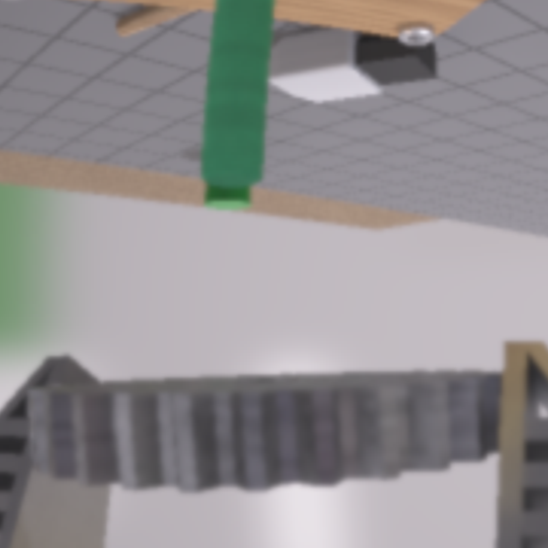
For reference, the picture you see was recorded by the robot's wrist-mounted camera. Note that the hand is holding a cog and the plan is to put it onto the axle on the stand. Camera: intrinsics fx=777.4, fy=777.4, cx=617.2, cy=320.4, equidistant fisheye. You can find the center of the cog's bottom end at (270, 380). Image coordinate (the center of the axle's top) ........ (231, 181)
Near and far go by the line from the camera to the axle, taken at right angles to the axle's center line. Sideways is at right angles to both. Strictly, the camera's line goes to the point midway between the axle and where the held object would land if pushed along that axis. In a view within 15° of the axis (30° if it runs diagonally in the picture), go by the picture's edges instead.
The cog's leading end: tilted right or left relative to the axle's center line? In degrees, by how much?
0°

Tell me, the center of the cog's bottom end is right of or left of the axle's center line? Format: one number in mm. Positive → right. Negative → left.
4

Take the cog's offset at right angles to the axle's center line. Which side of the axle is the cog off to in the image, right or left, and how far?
Right, 4 mm

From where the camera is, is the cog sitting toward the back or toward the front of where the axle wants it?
back

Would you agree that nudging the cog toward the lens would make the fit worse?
No
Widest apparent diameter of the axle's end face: 55 px
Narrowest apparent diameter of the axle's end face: 12 px
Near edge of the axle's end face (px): (231, 174)
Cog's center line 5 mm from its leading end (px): (272, 426)
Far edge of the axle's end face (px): (232, 187)
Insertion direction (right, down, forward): [-0.04, -1.00, 0.03]
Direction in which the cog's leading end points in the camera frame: [-0.04, -1.00, 0.03]
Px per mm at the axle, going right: 9.1
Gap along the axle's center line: 21 mm
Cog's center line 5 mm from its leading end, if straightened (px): (272, 426)
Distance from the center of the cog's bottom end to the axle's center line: 5 mm
